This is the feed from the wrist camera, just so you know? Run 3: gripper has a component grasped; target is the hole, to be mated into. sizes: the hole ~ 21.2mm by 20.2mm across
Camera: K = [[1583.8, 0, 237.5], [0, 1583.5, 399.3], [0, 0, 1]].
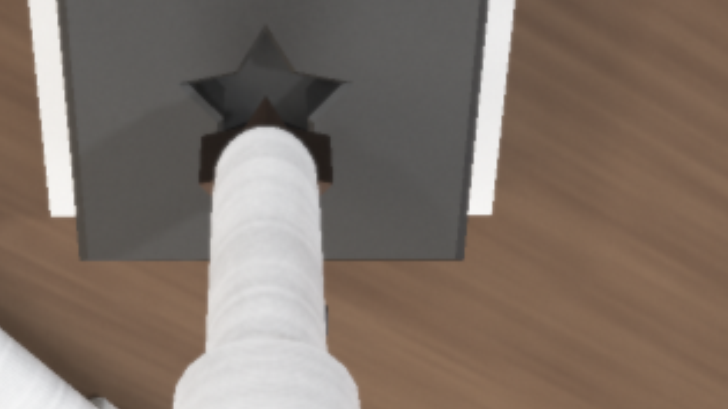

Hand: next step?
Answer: It's lined up and straight, so slide it straight in.

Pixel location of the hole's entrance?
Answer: [265, 108]

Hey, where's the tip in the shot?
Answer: [265, 151]

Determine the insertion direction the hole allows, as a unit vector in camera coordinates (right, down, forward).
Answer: [0.01, -0.64, 0.77]

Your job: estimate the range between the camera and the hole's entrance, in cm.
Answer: 22.2 cm

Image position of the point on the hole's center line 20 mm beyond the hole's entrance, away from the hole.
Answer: [265, 186]

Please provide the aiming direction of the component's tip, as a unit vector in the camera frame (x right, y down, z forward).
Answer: [0.01, -0.64, 0.77]

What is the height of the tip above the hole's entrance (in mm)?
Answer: 11.4 mm

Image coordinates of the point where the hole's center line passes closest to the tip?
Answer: [265, 151]

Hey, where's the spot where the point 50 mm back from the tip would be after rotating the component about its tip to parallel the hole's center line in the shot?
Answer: [266, 391]
